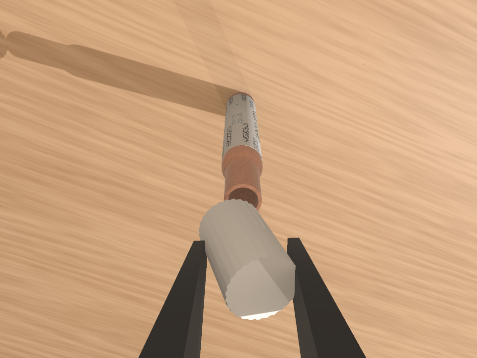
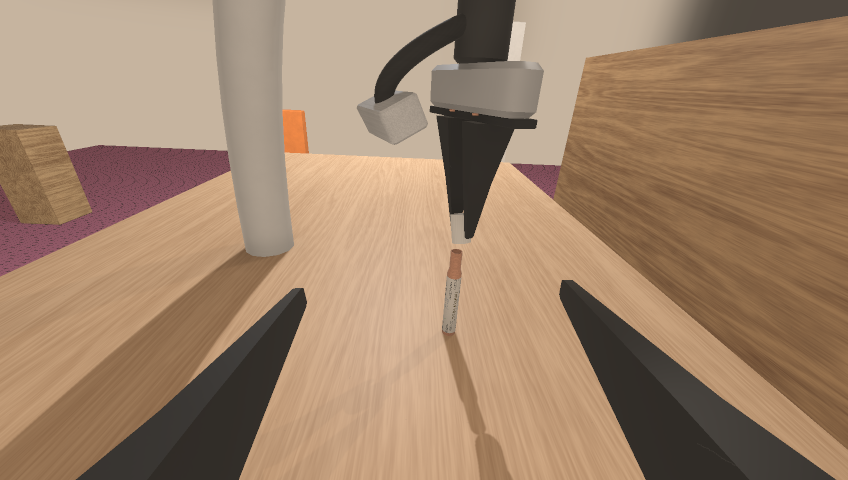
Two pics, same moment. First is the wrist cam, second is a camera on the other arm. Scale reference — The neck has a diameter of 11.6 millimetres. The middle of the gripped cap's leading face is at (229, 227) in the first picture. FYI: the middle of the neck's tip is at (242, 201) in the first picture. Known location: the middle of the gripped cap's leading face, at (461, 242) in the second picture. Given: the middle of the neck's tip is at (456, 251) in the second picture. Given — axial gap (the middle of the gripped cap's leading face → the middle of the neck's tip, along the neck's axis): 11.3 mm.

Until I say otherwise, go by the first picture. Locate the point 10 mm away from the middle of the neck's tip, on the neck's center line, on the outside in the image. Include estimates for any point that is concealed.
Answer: (243, 218)
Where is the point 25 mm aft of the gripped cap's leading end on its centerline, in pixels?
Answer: (260, 283)
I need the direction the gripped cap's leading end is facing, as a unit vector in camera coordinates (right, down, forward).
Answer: [-0.29, -0.43, 0.86]
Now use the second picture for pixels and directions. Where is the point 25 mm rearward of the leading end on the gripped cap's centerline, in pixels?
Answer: (459, 216)
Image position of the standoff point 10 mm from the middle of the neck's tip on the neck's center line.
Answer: (457, 242)
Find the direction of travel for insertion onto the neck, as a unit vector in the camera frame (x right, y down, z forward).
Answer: [-0.05, 0.90, 0.43]
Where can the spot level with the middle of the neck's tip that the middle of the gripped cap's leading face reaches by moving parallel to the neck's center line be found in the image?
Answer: (460, 252)
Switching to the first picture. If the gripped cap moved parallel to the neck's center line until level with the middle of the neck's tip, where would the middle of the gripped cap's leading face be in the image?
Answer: (230, 206)
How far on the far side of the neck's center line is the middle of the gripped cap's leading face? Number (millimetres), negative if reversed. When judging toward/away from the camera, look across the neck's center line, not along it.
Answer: 2
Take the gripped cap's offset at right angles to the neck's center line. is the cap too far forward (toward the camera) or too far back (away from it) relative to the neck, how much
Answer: too far back, 2 mm
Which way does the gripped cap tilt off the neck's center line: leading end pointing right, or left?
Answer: Left
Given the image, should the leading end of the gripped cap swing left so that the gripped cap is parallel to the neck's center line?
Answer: No
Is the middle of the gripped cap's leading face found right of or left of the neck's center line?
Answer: Left
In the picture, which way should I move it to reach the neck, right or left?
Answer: right
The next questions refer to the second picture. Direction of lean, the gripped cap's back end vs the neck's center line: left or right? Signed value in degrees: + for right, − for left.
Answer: -9
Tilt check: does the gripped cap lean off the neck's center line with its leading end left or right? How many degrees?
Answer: Right, 9°
